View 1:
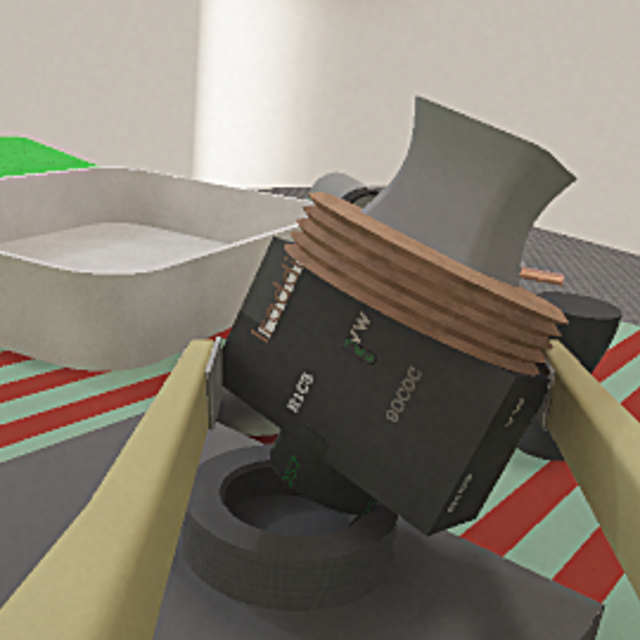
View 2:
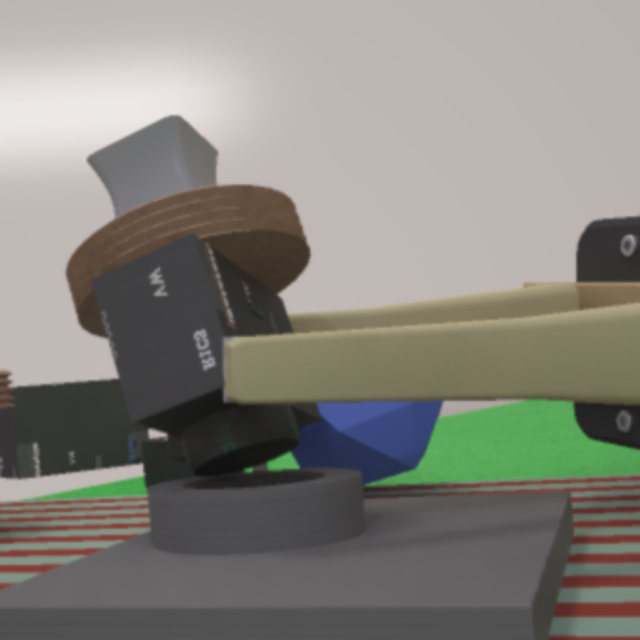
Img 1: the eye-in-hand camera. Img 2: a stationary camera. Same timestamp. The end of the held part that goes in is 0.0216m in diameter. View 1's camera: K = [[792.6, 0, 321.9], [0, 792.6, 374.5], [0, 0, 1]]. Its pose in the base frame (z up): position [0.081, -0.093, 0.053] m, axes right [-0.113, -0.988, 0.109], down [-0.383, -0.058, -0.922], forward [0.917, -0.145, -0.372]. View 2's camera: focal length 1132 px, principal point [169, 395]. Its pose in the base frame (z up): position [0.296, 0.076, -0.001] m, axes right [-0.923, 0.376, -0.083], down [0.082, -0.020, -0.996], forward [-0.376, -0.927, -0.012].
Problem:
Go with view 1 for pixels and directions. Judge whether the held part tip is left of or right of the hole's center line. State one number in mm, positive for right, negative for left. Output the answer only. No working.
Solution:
5.0
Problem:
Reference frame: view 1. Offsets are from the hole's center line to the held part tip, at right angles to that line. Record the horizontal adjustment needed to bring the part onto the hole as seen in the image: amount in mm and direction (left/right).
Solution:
5.0 mm left
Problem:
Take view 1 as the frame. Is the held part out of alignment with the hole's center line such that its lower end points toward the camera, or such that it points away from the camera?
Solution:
toward
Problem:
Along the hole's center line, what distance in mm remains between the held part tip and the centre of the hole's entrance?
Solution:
3.7 mm
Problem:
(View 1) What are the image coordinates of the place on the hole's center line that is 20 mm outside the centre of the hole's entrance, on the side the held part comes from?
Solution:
[303, 393]
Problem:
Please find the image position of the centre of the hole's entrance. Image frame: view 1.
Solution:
[292, 494]
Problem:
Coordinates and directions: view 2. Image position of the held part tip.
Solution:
[246, 458]
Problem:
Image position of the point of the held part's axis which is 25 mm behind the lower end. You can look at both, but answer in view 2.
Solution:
[209, 336]
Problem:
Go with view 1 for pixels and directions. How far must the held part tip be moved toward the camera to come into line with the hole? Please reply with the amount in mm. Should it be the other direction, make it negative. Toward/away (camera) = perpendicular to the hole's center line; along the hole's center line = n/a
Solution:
-0.5
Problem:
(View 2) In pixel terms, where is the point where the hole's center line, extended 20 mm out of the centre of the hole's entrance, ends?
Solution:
[244, 370]
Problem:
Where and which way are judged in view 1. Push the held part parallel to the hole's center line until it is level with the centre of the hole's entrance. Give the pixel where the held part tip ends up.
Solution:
[319, 499]
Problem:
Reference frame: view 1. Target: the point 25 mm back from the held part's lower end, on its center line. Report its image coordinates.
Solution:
[384, 359]
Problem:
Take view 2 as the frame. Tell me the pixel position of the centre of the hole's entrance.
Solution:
[253, 480]
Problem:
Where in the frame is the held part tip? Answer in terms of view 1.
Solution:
[322, 481]
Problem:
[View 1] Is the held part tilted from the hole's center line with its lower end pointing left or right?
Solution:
left
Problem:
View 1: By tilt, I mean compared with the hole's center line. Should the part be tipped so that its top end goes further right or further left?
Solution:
left
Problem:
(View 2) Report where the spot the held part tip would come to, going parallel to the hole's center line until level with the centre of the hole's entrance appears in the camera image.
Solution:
[248, 478]
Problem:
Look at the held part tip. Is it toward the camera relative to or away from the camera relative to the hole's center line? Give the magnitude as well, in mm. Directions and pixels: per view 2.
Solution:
4.9 mm away
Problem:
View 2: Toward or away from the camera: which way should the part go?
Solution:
Toward the camera
